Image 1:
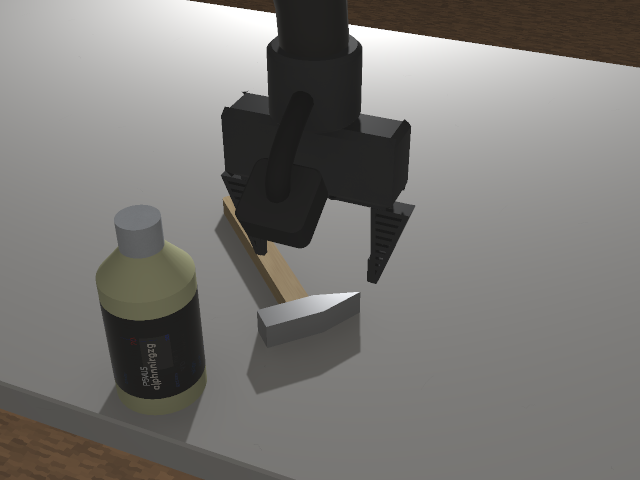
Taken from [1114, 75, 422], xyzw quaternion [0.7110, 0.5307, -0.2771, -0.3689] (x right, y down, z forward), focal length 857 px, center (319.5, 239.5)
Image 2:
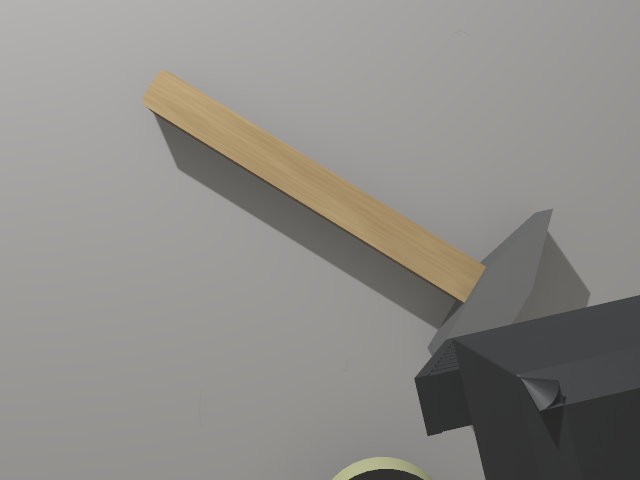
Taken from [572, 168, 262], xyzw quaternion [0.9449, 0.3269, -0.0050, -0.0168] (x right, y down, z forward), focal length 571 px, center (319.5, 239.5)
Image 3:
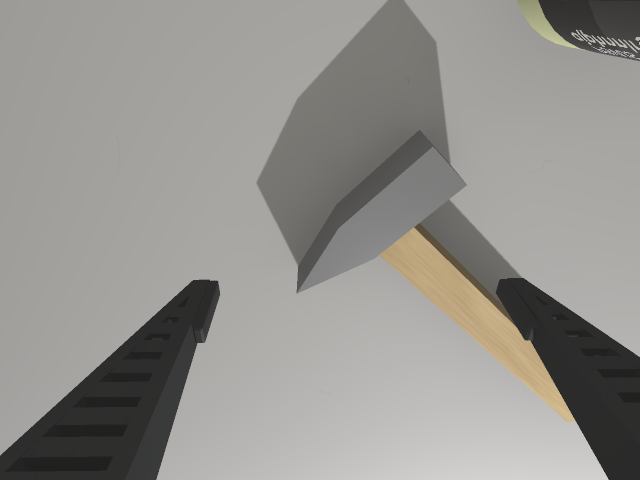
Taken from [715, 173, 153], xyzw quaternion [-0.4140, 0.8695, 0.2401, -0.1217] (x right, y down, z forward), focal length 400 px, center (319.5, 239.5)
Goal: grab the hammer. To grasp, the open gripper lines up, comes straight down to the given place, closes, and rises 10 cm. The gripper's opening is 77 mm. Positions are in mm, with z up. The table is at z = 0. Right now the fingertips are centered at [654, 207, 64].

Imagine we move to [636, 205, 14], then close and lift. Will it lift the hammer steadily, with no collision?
Yes

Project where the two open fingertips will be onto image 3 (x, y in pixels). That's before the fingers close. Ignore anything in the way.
[281, 234] and [473, 233]

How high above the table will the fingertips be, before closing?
14 mm
